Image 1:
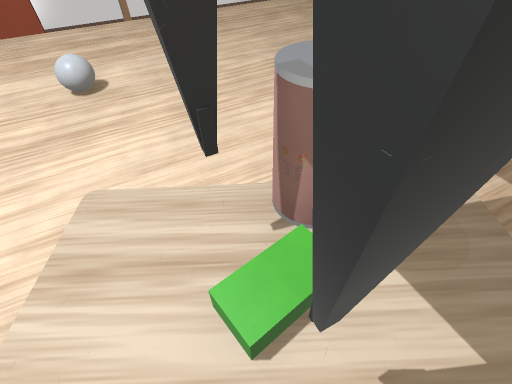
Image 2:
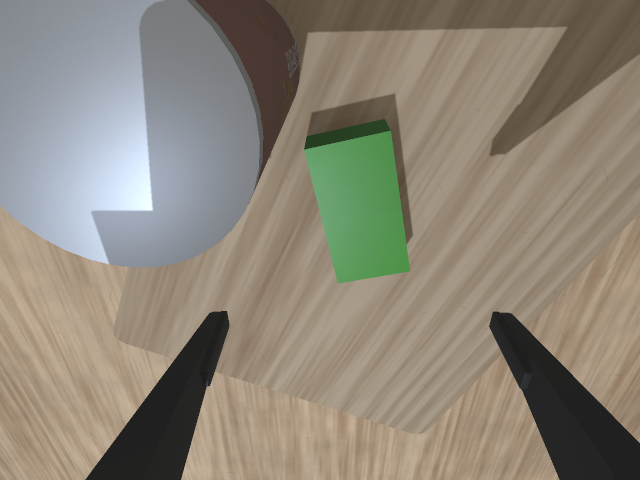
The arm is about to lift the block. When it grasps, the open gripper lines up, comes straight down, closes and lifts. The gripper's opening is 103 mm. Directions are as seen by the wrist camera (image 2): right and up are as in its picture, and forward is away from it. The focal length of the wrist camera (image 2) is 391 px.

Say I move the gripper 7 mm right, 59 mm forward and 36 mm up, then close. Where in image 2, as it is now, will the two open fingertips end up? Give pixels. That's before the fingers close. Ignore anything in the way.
(266, 231) and (455, 230)

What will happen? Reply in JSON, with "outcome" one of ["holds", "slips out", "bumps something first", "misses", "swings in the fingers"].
{"outcome": "holds"}

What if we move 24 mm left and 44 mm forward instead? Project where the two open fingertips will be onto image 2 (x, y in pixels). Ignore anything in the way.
(201, 300) and (404, 301)

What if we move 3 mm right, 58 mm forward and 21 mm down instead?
(259, 334) and (449, 335)

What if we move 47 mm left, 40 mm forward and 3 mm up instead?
(153, 296) and (359, 296)

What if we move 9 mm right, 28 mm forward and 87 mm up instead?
(262, 122) and (484, 119)

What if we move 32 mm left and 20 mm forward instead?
(167, 309) and (397, 309)

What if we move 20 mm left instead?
(178, 317) and (439, 318)

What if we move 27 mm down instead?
(228, 385) and (490, 387)

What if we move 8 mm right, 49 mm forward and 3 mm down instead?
(266, 304) and (465, 304)
